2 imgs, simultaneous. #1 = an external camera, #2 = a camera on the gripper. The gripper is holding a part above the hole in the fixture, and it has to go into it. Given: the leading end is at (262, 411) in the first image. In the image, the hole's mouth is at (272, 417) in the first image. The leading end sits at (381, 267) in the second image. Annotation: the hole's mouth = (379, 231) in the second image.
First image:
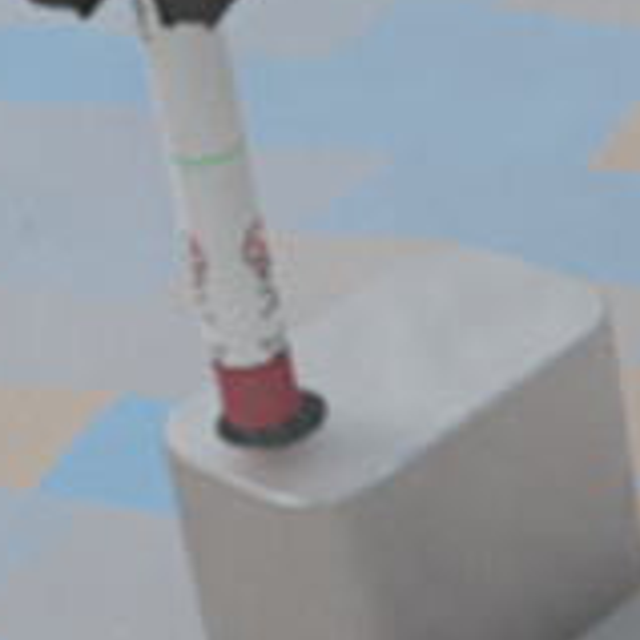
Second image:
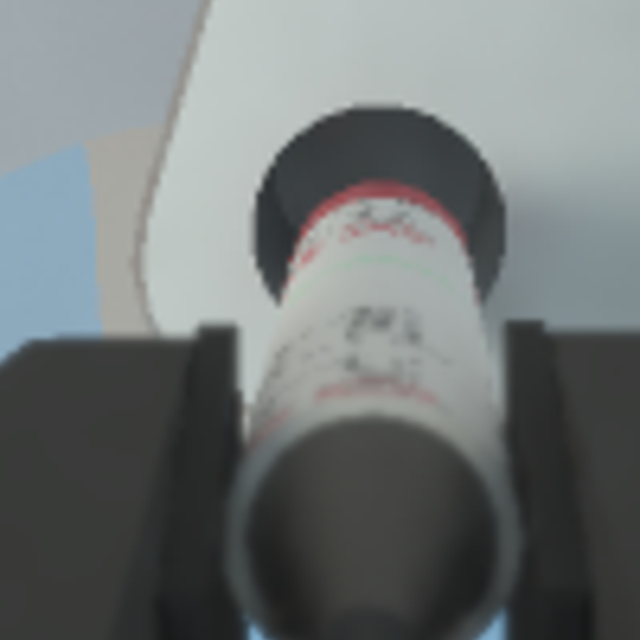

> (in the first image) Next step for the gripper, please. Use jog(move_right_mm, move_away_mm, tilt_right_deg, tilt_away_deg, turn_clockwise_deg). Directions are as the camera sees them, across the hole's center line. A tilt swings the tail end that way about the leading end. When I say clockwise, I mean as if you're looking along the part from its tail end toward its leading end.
jog(1.0, 1.5, 0, 0, 0)
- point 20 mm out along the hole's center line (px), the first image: (243, 280)
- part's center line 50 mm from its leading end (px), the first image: (186, 52)
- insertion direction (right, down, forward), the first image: [0.12, 0.85, 0.52]
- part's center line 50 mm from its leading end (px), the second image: (376, 413)
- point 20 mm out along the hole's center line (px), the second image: (379, 274)
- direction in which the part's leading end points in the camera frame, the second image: [0.05, -0.26, 0.97]
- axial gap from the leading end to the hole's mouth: 2.1 mm
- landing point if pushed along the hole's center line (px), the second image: (381, 263)
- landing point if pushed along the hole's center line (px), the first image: (265, 425)

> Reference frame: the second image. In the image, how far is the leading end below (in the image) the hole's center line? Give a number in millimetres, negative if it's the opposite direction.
1.8

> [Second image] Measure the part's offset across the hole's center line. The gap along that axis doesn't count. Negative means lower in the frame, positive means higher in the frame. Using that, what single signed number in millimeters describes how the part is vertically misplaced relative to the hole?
-1.8 mm
